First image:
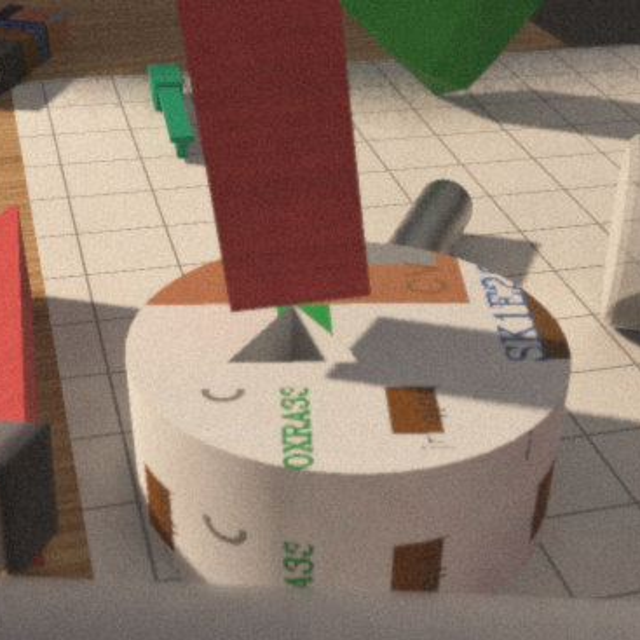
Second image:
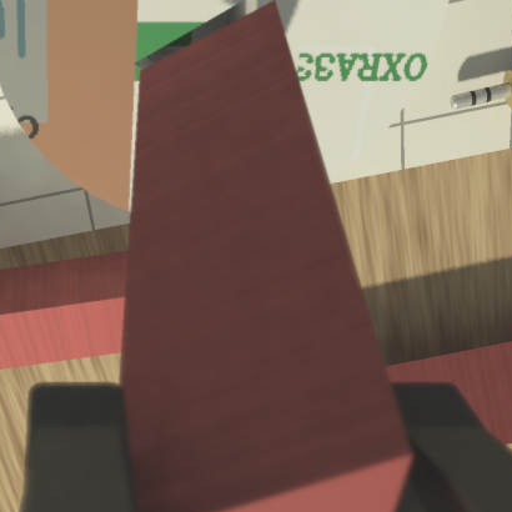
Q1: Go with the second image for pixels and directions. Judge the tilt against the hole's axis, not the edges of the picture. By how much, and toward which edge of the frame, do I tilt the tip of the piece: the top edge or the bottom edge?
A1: 7° toward the bottom edge

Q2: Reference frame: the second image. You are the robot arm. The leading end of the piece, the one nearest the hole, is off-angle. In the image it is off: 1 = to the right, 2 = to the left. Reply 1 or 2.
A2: 1

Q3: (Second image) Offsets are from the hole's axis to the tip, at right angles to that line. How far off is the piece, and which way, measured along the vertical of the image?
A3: 1 mm toward the top

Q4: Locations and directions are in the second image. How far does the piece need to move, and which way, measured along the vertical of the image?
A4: 1 mm toward the bottom

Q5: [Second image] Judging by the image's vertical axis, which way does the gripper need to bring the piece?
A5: Down
